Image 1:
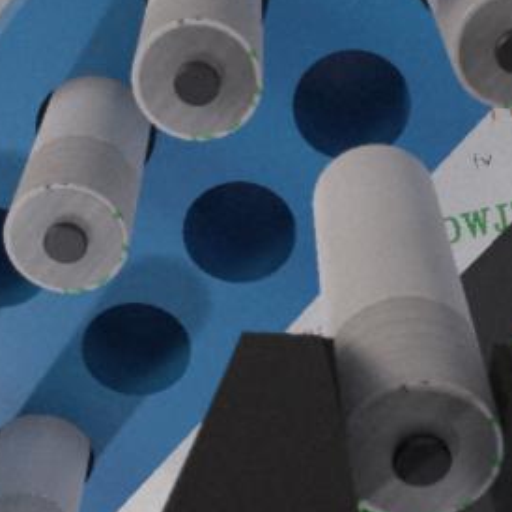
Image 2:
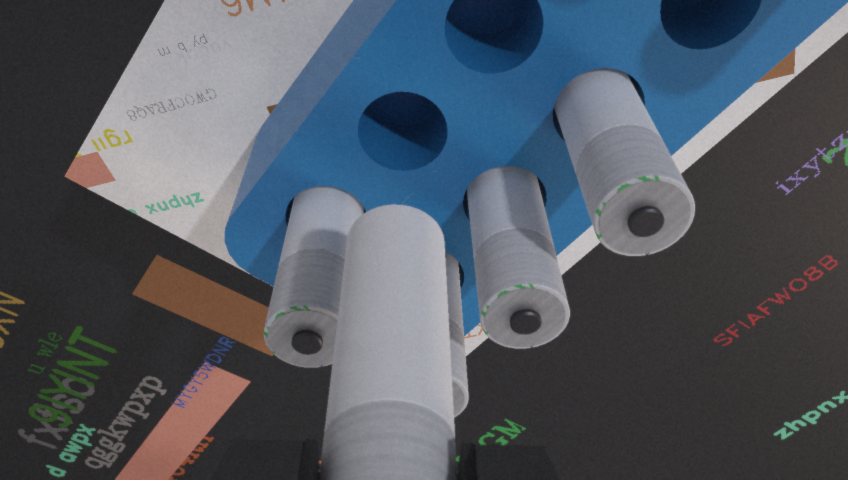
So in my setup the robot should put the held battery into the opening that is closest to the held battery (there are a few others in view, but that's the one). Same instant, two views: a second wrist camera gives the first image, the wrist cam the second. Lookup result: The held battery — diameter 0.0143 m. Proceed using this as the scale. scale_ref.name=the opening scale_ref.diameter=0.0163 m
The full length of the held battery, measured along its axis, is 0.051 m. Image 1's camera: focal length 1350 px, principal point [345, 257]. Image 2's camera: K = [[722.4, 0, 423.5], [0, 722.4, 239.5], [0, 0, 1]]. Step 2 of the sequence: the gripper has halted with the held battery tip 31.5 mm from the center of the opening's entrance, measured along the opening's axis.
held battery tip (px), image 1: [374, 199]
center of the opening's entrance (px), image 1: [351, 106]
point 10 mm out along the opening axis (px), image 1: [356, 134]
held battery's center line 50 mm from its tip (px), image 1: [420, 455]
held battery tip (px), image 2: [395, 242]
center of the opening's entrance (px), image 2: [402, 132]
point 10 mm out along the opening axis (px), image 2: [402, 161]
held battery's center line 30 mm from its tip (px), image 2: [390, 403]
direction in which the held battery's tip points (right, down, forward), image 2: [-0.01, -0.61, 0.79]
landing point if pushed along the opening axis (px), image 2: [399, 136]
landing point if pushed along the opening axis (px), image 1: [356, 101]

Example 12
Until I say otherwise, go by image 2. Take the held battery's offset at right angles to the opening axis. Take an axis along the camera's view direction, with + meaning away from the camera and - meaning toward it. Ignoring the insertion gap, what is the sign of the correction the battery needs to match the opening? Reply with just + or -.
-

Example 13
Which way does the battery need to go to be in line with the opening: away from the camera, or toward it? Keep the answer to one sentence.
It needs to go toward the camera.

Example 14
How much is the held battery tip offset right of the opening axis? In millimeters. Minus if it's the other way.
-0.6

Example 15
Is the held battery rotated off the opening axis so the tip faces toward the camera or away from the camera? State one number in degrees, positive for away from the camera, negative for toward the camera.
0
